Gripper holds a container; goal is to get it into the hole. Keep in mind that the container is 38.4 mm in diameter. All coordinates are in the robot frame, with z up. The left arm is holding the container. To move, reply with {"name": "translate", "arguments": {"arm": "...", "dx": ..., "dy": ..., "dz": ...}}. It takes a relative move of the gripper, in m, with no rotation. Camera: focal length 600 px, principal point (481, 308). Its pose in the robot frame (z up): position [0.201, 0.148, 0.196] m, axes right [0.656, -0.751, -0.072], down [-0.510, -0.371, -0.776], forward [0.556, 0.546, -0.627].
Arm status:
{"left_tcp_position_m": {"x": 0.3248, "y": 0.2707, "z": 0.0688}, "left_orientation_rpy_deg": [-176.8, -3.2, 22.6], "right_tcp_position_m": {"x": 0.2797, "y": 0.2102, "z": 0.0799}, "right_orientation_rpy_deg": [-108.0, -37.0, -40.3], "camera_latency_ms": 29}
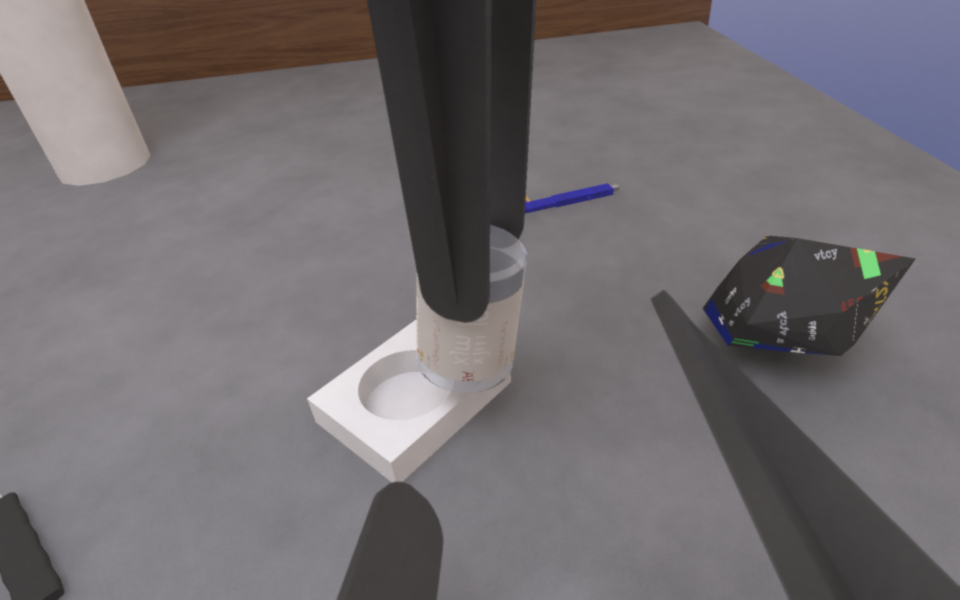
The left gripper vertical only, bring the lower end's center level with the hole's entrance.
{"name": "translate", "arguments": {"arm": "left", "dx": 0.0000, "dy": 0.0000, "dz": -0.0140}}
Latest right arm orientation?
[-108.0, -37.0, -40.3]
